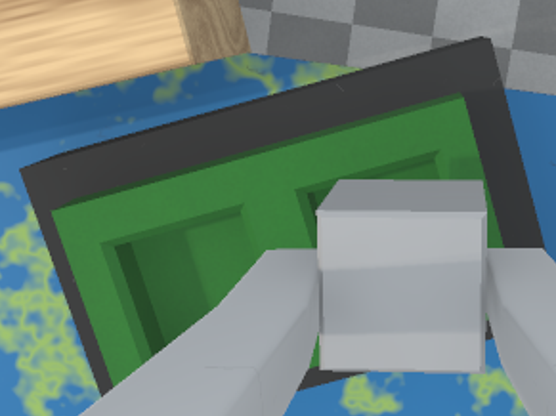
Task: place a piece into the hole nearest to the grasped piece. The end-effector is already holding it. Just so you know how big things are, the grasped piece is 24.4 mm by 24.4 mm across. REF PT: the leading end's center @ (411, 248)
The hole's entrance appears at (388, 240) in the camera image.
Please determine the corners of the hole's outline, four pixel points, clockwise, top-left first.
(305, 195), (434, 159), (469, 284), (343, 318)
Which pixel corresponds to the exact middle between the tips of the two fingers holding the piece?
(405, 276)
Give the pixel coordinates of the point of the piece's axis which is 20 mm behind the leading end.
(402, 287)
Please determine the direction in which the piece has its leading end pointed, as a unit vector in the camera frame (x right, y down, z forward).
[0.05, -0.15, 0.99]
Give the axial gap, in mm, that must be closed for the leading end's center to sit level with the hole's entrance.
13.2 mm
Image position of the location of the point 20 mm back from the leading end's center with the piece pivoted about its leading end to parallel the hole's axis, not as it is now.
(412, 287)
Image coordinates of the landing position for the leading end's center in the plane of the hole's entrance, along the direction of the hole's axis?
(410, 228)
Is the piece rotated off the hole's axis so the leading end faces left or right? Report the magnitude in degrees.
Right, 3.9 deg
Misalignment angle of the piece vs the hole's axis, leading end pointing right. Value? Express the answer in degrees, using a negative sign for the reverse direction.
3.9
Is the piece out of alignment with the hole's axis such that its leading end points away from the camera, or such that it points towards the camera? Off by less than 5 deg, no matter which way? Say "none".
none
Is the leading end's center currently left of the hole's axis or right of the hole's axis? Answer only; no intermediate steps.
Right
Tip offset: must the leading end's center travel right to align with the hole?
No
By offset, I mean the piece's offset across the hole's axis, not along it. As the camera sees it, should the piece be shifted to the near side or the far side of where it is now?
the far side
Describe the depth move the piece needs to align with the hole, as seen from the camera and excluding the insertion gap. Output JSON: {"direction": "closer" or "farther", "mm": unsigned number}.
{"direction": "farther", "mm": 2.5}
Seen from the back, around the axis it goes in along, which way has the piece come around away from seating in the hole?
Clockwise
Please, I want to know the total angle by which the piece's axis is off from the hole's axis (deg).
3.9 deg
